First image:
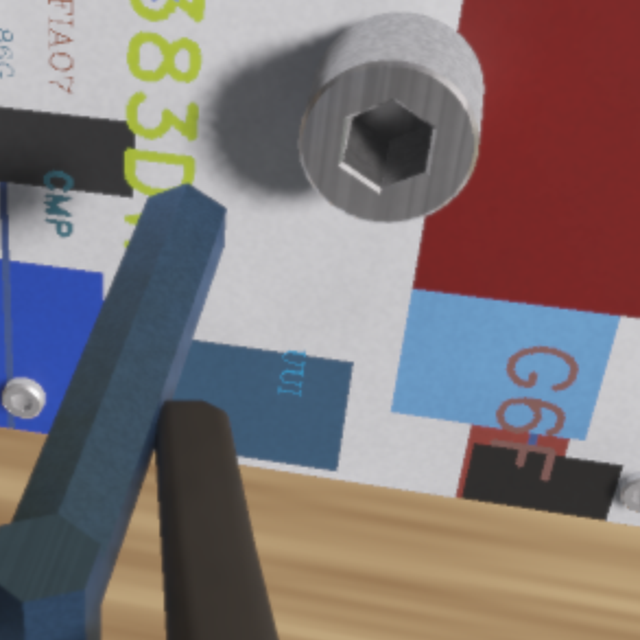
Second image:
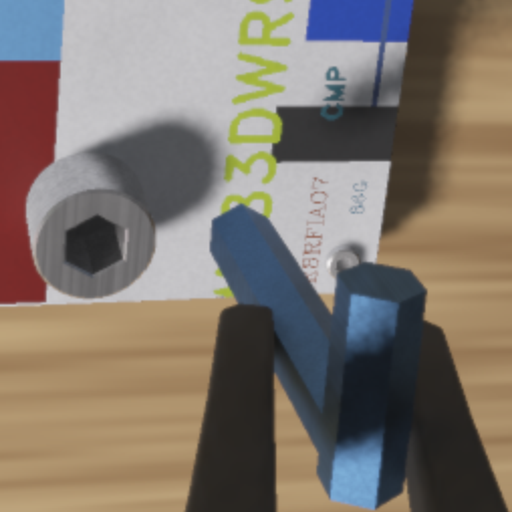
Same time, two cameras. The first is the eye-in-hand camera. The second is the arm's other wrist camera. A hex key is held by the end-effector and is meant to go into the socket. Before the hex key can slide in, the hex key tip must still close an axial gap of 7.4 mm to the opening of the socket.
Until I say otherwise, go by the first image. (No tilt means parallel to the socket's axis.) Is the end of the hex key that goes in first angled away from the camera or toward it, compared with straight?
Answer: toward
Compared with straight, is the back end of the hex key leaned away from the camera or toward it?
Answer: Away from the camera
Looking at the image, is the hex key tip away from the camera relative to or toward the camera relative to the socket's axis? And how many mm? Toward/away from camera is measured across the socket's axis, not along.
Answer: away, 8.1 mm
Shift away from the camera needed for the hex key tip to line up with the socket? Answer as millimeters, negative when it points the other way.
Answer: -8.1
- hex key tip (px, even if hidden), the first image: [187, 219]
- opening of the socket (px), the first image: [386, 146]
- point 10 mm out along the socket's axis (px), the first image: [376, 200]
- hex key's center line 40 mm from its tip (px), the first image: [70, 526]
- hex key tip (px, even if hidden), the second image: [237, 232]
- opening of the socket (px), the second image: [95, 246]
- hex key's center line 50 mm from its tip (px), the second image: [374, 461]
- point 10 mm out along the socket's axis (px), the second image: [105, 287]
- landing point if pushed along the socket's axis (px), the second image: [225, 204]
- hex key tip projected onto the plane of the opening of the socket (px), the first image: [201, 180]
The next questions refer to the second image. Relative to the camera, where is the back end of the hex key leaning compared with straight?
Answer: Toward the camera
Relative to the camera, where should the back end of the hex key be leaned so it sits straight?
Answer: Away from the camera
